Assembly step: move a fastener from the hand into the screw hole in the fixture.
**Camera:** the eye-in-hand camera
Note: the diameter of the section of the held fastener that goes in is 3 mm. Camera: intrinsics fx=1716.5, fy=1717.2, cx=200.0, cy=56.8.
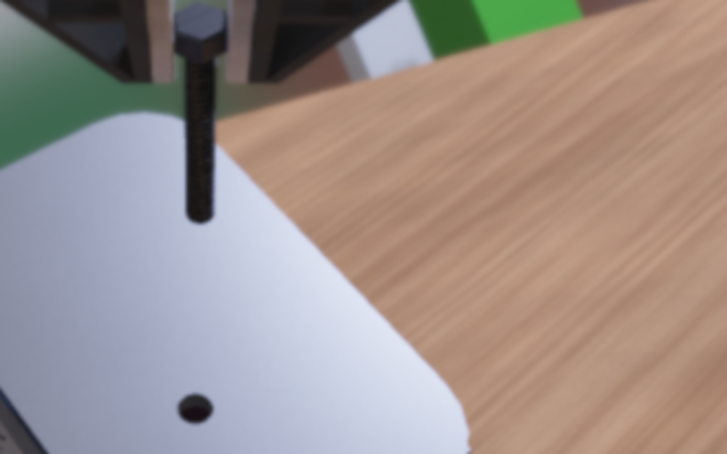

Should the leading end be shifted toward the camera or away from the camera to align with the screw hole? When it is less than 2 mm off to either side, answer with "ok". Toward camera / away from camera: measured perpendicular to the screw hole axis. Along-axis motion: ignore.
ok

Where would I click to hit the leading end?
(200, 213)

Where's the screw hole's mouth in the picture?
(195, 408)

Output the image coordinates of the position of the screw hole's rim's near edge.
(195, 424)

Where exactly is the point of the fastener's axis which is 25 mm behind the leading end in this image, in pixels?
(200, 26)

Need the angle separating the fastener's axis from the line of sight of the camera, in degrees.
40°

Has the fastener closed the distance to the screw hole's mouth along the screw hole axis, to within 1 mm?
no

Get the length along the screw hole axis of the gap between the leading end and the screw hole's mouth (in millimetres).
32.0 mm

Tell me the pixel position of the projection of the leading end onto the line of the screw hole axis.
(194, 219)

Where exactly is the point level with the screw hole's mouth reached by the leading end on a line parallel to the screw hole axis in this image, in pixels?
(200, 403)
